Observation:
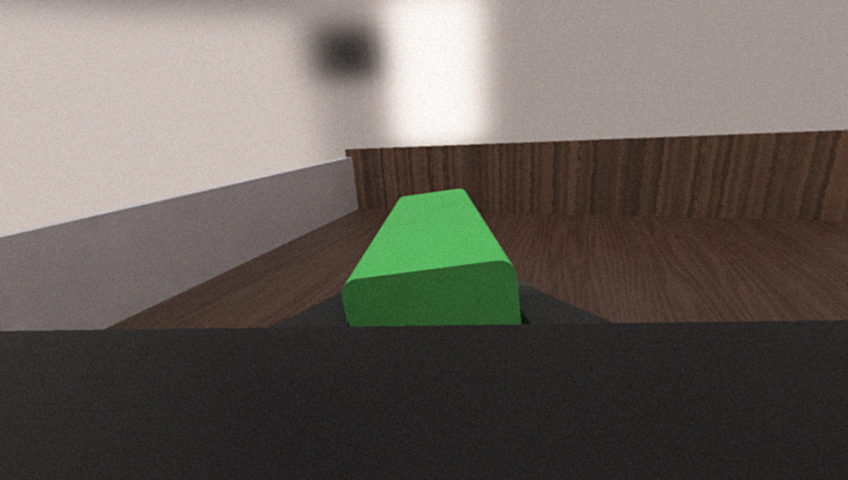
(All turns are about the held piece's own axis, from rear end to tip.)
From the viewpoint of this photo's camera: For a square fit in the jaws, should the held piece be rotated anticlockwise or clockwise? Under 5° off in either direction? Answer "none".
Clockwise
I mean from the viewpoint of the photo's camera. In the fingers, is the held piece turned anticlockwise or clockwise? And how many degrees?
Anticlockwise, 7°
